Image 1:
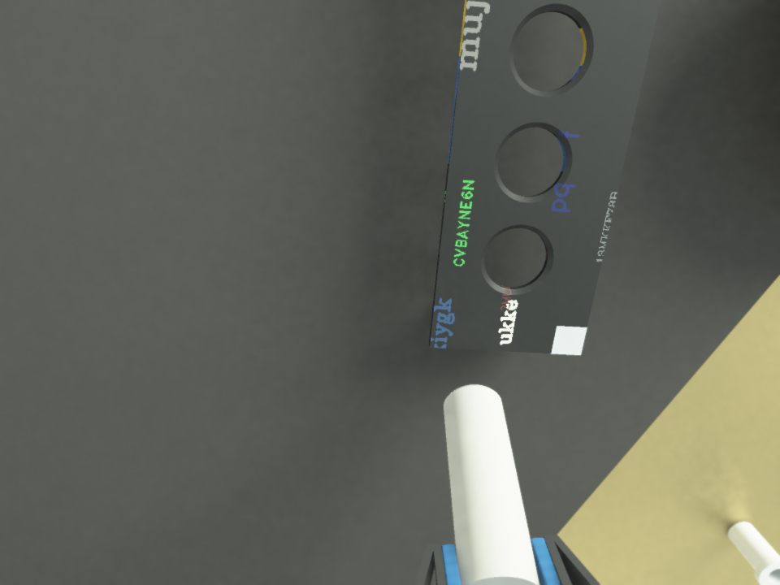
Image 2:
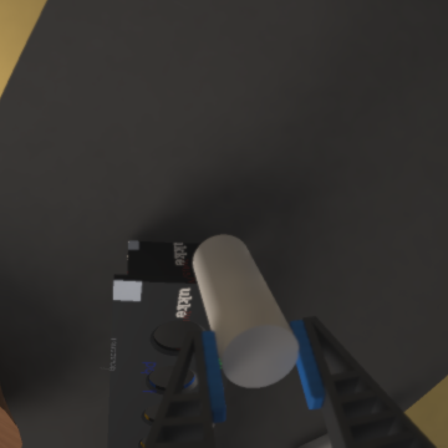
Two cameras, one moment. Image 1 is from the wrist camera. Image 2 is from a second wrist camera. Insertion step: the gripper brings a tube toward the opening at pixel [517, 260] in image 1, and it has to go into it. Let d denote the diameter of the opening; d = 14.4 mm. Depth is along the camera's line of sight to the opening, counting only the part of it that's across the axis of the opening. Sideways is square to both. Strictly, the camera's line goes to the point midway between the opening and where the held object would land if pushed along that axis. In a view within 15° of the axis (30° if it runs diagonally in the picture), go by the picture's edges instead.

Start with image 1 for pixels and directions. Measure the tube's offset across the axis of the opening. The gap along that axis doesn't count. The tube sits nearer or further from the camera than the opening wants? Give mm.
Further, 26.3 mm.
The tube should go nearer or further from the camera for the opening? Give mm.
Nearer, 26.3 mm.
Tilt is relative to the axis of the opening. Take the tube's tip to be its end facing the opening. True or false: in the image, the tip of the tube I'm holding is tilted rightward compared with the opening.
True
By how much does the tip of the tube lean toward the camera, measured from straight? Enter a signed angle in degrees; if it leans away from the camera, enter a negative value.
14°
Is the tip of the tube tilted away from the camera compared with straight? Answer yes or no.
no
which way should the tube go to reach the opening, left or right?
right
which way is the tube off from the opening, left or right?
left
